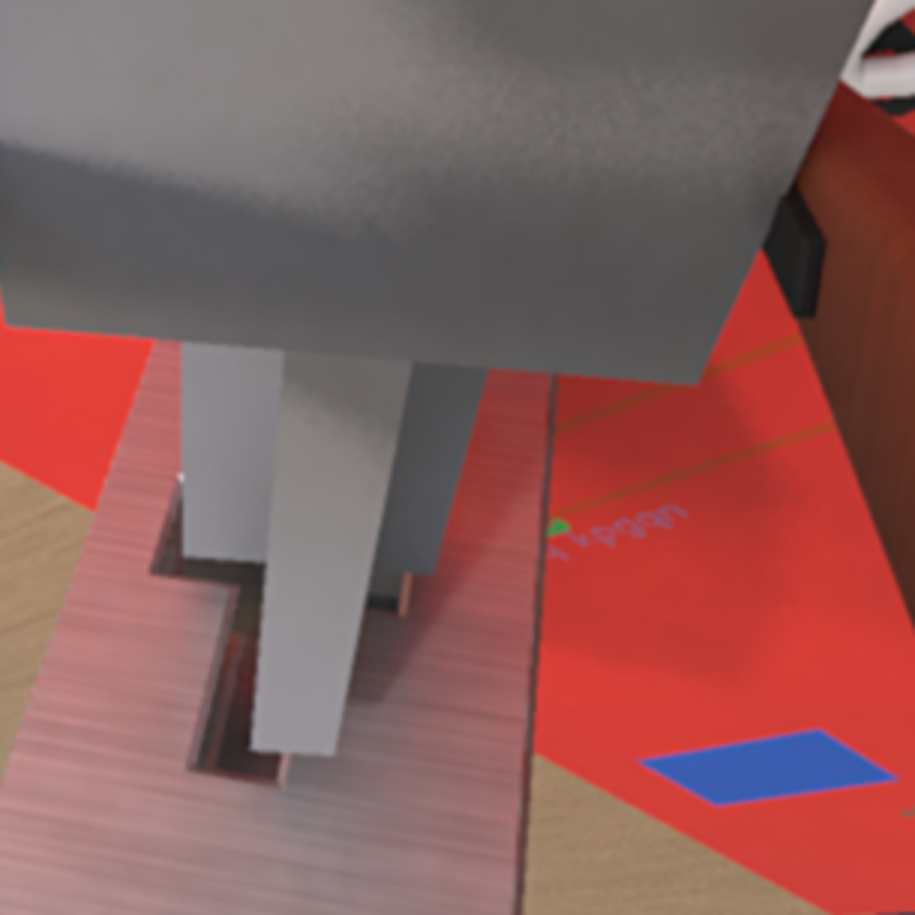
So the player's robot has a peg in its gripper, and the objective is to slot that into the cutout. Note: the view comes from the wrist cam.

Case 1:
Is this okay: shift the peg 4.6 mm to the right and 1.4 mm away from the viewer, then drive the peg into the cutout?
No. That move goes the wrong way. Swing the peg's back end 5° to the left, pivoting on its tip. Turn it 7° clockwise, as seen from its back end. Shift the peg 4.6 mm to the left and 1.4 mm away from the viewer. Then push it straight in.
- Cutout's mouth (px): [268, 624]
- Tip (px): [305, 605]
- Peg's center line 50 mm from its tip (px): [335, 377]
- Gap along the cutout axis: 7.3 mm
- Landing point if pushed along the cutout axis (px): [306, 630]
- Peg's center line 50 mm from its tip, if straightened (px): [288, 377]
